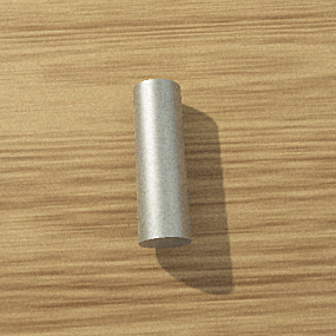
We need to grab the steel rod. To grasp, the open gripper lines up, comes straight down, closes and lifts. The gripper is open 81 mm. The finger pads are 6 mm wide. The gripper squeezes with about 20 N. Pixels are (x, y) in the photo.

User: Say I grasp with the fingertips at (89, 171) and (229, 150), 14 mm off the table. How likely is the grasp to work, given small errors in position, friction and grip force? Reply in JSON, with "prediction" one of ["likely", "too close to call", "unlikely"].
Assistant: {"prediction": "likely"}
